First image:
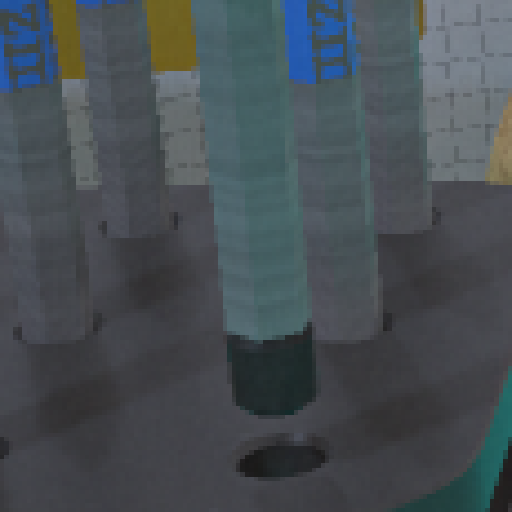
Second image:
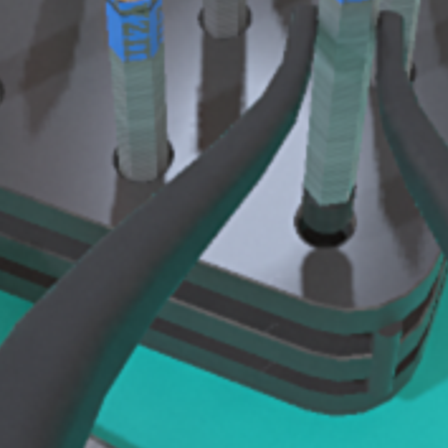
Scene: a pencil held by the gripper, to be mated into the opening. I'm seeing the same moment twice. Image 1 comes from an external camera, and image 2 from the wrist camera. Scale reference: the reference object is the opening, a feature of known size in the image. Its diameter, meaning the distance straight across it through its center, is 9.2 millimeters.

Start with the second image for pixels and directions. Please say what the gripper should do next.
Tilt the pencil's back end 3° away from the camera, pivoting on its leading end. Shift the pencil 3.0 mm away from the camera. Then guide it straight in.

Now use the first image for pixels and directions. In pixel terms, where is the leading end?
[276, 401]

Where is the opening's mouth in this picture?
[280, 455]

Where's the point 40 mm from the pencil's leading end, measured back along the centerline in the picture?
[239, 24]

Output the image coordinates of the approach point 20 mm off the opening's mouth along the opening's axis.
[260, 276]

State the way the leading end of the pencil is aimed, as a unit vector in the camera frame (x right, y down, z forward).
[0.06, 0.90, 0.43]

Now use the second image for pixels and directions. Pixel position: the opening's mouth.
[325, 221]

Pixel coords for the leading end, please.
[326, 211]

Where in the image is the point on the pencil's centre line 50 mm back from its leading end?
[348, 20]

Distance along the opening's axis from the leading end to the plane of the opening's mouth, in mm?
7.4 mm

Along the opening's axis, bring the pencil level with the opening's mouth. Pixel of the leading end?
[324, 237]

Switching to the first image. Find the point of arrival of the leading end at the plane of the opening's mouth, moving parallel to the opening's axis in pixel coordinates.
[283, 467]

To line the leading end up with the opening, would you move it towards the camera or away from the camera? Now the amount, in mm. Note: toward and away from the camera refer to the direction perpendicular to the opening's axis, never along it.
Away, 3.0 mm

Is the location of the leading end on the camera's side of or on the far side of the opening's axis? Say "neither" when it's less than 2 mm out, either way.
Camera's side
